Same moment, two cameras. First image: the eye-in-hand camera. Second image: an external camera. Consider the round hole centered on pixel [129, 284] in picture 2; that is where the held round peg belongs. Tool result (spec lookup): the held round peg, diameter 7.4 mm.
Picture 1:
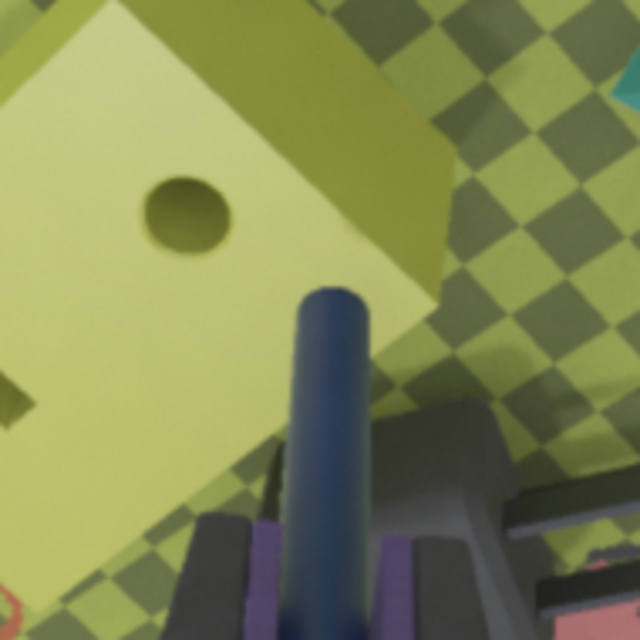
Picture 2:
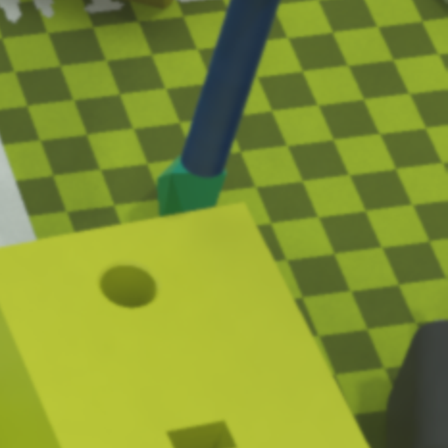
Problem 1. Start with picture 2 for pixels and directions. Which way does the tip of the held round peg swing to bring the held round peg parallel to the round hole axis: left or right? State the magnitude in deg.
1 degree right
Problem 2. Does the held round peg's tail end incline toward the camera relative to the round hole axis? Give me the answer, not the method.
no
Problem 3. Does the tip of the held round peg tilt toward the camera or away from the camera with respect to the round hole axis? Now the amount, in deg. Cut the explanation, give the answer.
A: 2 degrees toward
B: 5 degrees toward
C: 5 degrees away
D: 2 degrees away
B
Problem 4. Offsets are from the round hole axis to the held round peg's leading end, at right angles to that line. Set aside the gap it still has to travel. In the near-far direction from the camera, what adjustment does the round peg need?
Move it nearer the camera.
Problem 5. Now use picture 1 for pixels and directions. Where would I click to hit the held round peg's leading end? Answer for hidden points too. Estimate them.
[333, 318]
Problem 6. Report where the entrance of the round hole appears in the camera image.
[186, 218]
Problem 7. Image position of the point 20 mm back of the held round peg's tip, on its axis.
[328, 435]
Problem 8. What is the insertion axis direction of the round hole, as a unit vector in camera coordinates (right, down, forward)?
[0.19, -0.49, 0.85]
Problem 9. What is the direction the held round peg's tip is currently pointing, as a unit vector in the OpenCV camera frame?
[0.11, -0.49, 0.86]
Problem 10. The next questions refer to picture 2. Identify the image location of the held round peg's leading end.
[202, 162]
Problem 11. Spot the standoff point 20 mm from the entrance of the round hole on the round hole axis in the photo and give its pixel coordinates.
[152, 199]
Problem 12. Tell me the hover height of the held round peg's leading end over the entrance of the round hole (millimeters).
15
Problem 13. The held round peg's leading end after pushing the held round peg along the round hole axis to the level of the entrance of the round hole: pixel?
[185, 223]
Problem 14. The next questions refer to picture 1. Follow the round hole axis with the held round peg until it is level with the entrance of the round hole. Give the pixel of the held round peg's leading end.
[348, 247]
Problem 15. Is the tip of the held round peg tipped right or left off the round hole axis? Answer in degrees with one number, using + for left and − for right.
5
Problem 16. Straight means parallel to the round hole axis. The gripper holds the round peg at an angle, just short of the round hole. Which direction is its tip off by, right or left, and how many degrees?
Left, 5 degrees
